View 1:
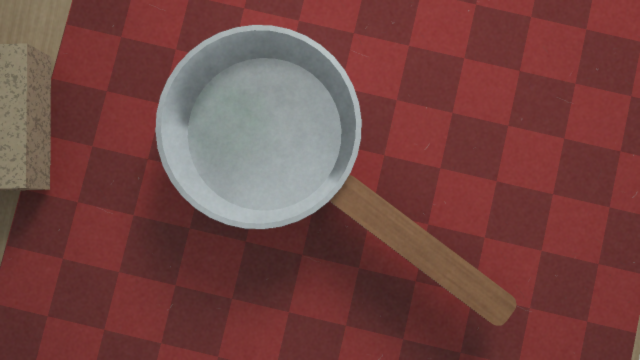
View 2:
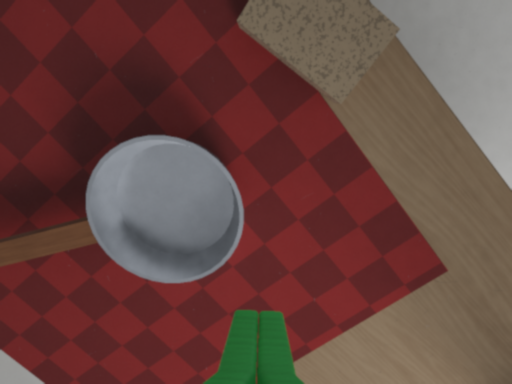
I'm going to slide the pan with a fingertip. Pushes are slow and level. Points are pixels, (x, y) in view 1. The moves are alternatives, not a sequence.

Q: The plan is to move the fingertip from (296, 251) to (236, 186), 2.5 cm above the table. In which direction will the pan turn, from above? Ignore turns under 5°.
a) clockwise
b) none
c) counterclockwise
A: a

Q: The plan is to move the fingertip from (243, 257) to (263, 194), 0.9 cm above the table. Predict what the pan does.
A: It slides along with almost no turn.

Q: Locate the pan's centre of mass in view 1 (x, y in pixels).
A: (277, 142)

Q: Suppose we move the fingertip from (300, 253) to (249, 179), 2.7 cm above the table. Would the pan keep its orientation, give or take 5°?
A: No.

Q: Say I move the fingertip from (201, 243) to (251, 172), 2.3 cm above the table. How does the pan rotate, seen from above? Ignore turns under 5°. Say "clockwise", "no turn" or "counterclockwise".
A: no turn

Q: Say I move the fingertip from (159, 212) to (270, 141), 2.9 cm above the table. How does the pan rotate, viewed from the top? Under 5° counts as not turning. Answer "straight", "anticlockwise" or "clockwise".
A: straight
